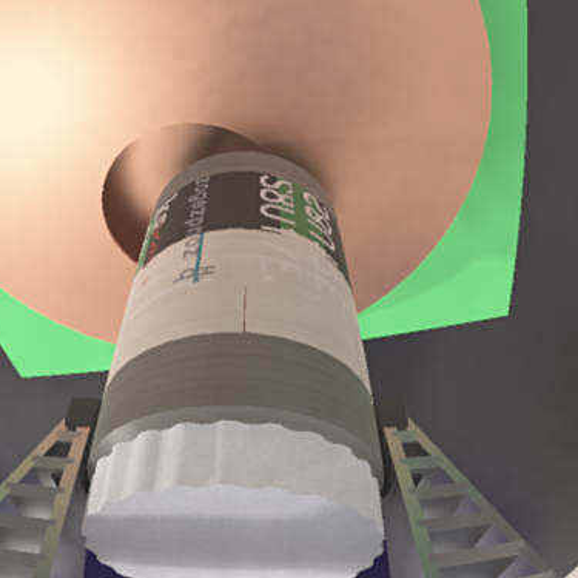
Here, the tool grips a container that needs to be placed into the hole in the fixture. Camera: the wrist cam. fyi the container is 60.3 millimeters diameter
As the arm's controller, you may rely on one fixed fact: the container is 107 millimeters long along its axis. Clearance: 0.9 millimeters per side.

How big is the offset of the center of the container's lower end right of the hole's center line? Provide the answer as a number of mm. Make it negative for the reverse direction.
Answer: 16
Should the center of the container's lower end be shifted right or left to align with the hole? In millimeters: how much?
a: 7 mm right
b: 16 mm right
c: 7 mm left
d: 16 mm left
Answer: d
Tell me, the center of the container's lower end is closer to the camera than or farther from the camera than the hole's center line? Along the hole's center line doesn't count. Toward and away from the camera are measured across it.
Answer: farther
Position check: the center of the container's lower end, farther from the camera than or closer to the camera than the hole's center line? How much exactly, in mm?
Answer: 5 mm farther
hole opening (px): (195, 211)
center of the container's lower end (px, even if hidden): (244, 232)
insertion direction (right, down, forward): [0.03, -0.60, 0.80]
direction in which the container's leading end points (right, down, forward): [0.03, -0.60, 0.80]
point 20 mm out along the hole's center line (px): (189, 248)
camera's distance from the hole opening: 18.0 cm
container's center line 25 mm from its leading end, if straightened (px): (242, 282)
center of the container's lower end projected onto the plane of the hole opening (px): (244, 228)
